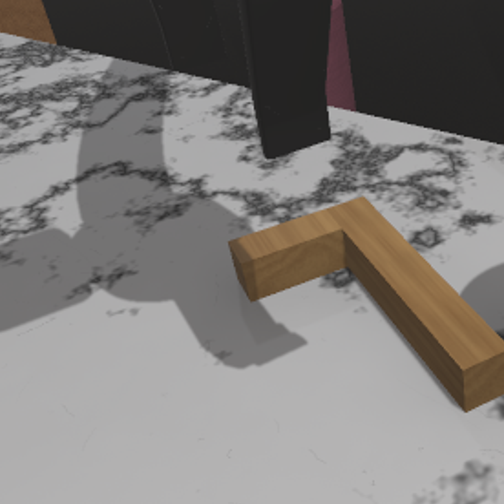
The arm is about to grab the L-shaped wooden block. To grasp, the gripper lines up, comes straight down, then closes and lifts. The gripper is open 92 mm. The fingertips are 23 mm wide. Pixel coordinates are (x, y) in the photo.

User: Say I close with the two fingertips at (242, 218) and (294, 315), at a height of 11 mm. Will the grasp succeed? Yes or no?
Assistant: Yes
